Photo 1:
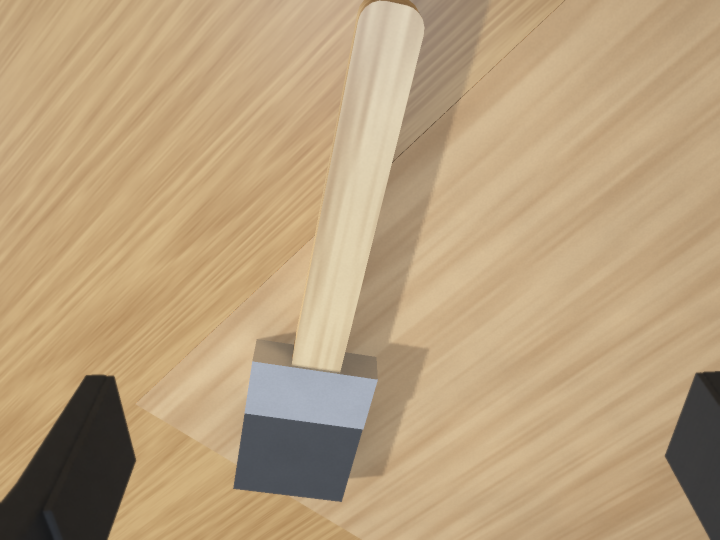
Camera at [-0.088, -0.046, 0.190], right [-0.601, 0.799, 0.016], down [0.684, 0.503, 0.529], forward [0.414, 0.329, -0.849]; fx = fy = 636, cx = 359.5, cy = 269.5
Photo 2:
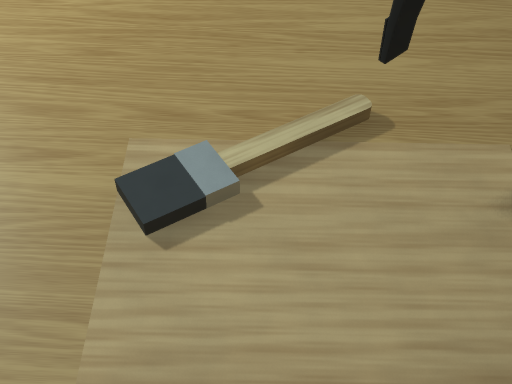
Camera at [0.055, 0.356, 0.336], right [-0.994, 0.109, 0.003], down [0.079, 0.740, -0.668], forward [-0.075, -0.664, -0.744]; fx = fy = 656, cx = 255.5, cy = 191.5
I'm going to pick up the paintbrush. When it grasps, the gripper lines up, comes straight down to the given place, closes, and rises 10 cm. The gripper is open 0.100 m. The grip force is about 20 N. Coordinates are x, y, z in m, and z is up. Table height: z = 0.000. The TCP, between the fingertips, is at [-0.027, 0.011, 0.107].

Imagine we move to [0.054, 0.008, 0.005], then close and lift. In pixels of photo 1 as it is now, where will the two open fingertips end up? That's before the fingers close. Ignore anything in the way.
[99, 344] and [372, 342]

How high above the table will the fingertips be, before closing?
0.005 m

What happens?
It's held firmly, and lifts cleanly.

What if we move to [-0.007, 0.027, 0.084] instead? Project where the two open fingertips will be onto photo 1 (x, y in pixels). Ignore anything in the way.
[178, 427] and [607, 424]
